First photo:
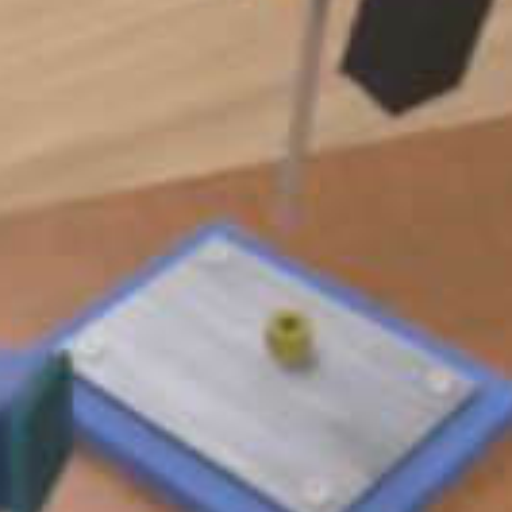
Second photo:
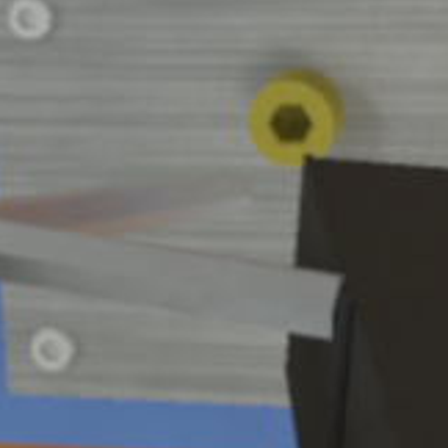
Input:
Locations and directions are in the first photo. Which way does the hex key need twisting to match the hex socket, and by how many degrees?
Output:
Counterclockwise, 8°
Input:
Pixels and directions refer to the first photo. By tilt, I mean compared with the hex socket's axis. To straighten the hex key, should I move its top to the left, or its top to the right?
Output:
Top to the left
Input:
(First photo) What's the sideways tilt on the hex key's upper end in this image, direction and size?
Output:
Right, 9°
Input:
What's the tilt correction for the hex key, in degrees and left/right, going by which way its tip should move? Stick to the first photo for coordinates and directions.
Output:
9° right
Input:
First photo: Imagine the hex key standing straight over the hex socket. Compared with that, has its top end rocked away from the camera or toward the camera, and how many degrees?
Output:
Away from the camera, 11 degrees.
